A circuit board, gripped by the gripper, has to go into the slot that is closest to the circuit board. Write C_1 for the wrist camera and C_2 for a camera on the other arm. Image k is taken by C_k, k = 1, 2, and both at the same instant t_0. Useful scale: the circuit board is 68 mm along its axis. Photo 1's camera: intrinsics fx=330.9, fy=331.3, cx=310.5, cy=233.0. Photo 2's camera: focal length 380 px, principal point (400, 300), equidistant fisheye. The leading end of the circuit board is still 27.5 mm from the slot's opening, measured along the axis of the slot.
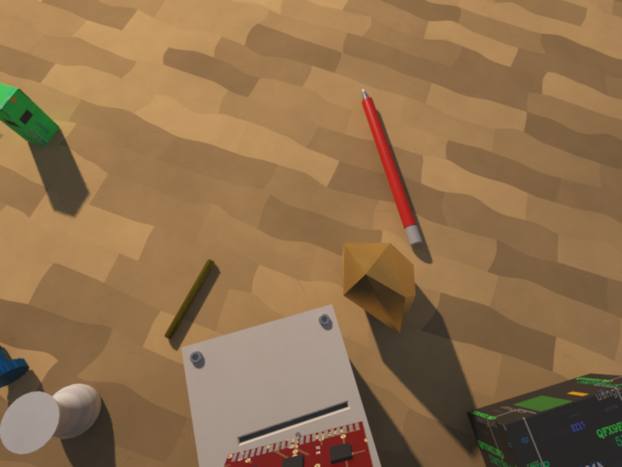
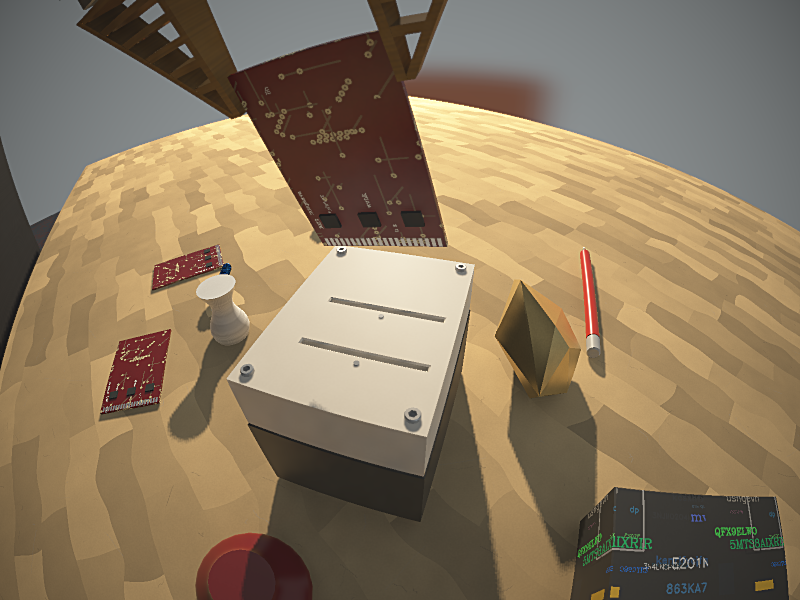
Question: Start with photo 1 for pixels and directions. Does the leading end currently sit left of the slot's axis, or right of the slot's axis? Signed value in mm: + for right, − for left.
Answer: 0.2

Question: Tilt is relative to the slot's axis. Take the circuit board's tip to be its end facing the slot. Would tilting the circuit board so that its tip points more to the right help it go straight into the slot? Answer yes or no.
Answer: no

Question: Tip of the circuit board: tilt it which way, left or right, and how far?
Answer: 3° to the left

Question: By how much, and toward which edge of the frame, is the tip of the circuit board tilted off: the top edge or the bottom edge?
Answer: 21° toward the top edge

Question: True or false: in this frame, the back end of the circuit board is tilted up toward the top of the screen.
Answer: False

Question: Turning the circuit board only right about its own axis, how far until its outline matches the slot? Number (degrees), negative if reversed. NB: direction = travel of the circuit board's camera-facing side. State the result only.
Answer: -1
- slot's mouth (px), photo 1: (294, 422)
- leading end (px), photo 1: (295, 440)
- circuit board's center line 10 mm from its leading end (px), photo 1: (293, 462)
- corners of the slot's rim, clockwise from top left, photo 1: (238, 438), (347, 402), (348, 407), (239, 443)
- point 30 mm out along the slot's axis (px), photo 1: (295, 441)
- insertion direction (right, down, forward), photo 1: [-0.05, 0.33, 0.94]
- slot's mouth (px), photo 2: (384, 309)
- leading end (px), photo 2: (382, 244)
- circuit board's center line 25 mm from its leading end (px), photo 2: (356, 186)
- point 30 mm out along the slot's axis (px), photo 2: (381, 237)
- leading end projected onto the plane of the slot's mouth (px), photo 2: (385, 309)
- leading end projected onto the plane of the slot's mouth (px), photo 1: (295, 422)

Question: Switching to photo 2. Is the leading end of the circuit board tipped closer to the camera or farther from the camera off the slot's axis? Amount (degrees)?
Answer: 16 degrees farther

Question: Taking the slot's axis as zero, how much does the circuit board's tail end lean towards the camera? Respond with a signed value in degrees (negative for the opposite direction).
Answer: 16

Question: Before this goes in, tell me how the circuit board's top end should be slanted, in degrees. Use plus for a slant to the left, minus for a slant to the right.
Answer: -15°

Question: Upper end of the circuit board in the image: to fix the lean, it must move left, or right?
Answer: right
